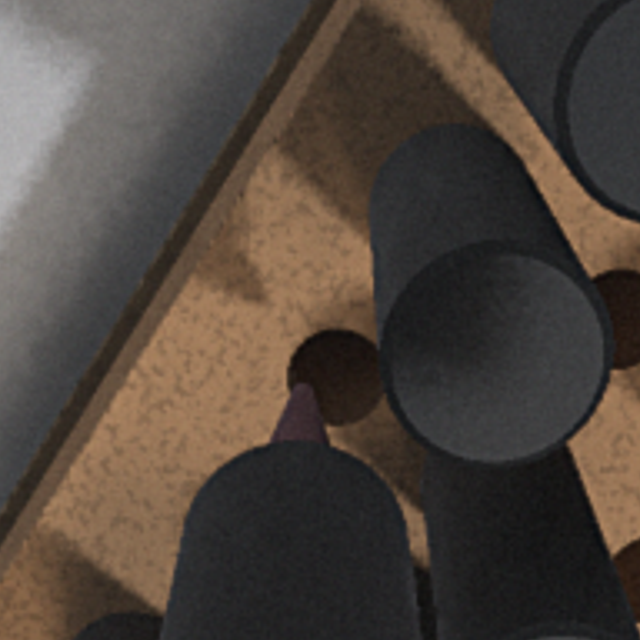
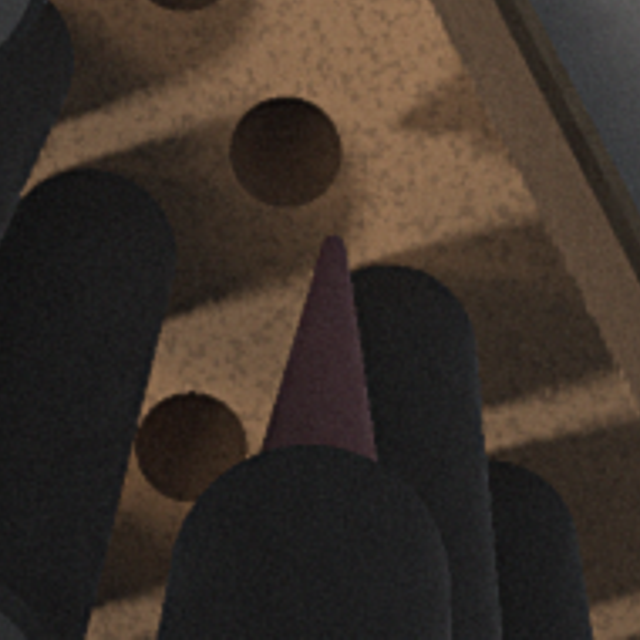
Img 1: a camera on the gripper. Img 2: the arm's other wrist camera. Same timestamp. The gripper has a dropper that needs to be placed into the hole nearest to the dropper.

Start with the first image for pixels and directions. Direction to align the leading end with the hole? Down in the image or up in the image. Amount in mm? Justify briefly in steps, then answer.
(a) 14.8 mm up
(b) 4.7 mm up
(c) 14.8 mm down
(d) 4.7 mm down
Leading end at [302, 393], hole at [336, 377]
Gap along the axis ≈ 23.0 mm
Pushed straight in, it lands at [306, 339]
Its miss has a component of 38.2 px up in the image
Scale that way ≈ 8.2 px/mm
Offset = 38.2 / 8.2 = 4.7 mm
Answer: d
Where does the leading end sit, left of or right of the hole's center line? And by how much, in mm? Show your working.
Leading end at [302, 393], hole at [336, 377]
Gap along the axis ≈ 23.0 mm
Pushed straight in, it lands at [306, 339]
Its miss has a component of 31.1 px left
Scale that way ≈ 8.35 px/mm
Offset = 31.1 / 8.35 = 3.7 mm
Answer: 3.7 mm left
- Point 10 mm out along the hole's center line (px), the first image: [336, 401]
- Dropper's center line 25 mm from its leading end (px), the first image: [298, 466]
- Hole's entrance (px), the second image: [285, 151]
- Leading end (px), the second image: [333, 246]
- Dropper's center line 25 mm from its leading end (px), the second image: [322, 397]
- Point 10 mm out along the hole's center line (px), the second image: [279, 193]
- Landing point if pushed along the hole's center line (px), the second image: [340, 144]
